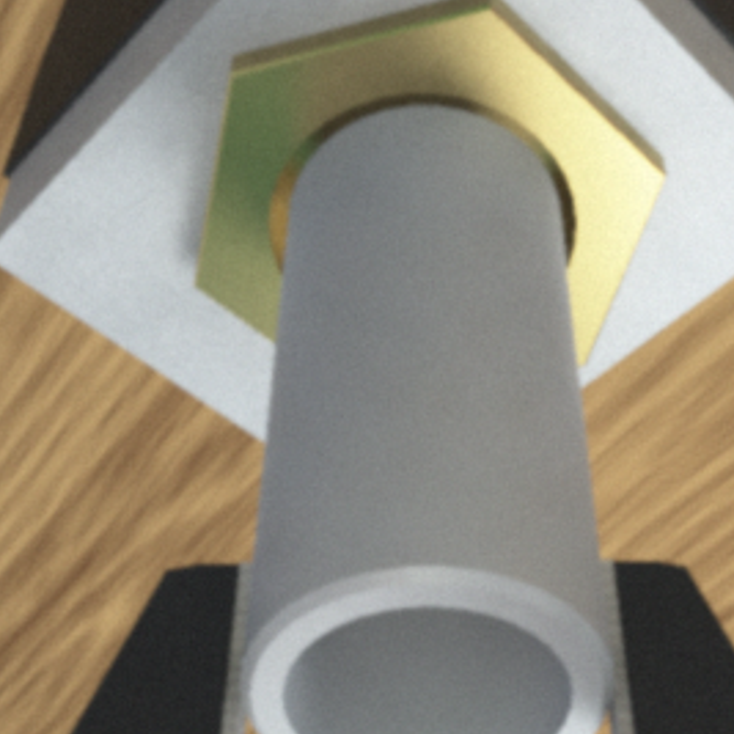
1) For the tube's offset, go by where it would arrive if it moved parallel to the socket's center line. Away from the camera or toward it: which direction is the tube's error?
Toward the camera.
